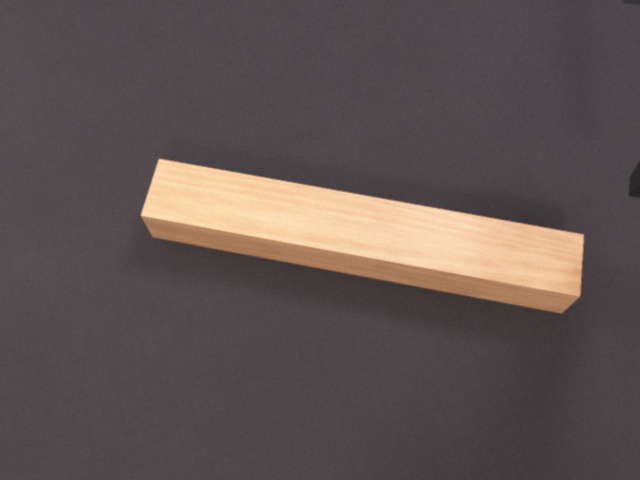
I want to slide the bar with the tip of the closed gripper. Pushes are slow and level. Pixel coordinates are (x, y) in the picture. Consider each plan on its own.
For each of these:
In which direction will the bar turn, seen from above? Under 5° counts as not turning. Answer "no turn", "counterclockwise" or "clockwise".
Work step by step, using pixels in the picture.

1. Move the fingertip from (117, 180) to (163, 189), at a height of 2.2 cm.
Center of mass: (359, 235)
The line of the push goes through the center of mass.
That leaves almost no lever to turn it.
Answer: no turn

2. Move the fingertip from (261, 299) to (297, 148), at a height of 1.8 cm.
Center of mass: (359, 235)
Looking along the push, its line passes 4.3 cm left of the center of mass.
Pushing on the left turns it clockwise.
Answer: clockwise

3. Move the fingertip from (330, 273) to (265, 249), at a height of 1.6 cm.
Center of mass: (359, 235)
Looking along the push, its line passes 2.6 cm left of the center of mass.
The fingertip meets that side 79° from head-on, so it slides along it, and the force ends up near the center of mass.
Answer: no turn
